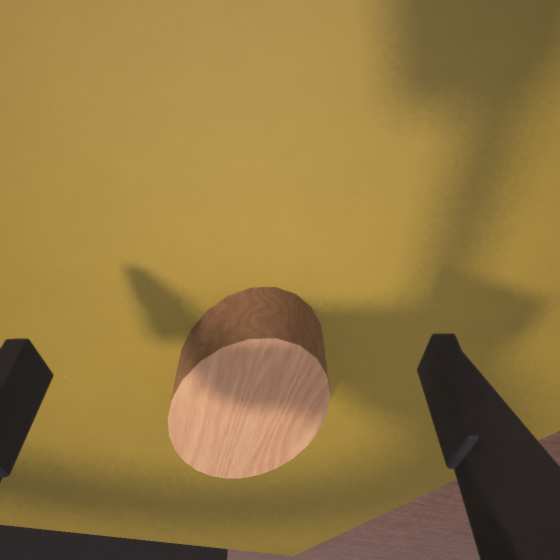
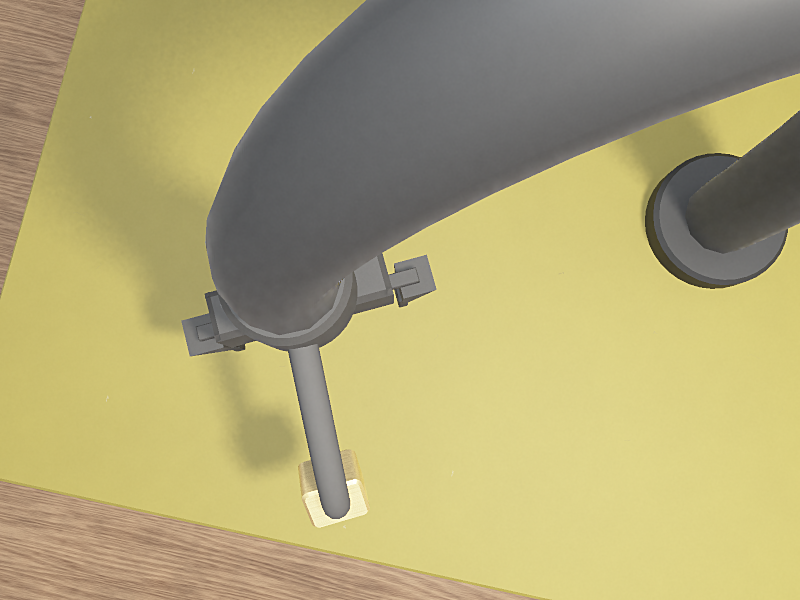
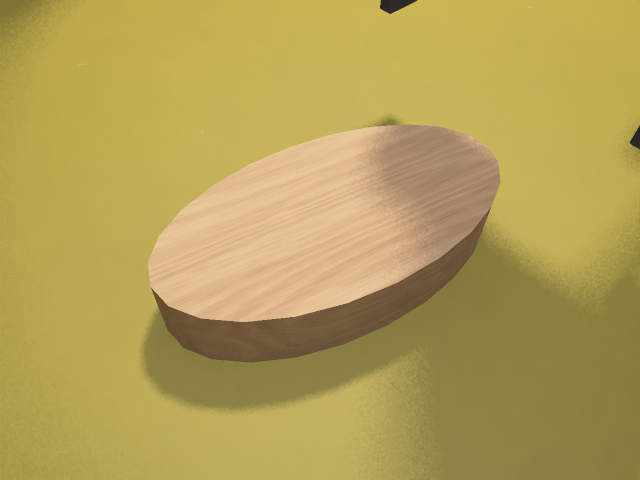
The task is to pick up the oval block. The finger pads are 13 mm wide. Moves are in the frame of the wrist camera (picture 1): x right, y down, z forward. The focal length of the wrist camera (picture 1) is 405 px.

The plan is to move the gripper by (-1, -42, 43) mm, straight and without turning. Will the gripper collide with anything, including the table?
Yes.
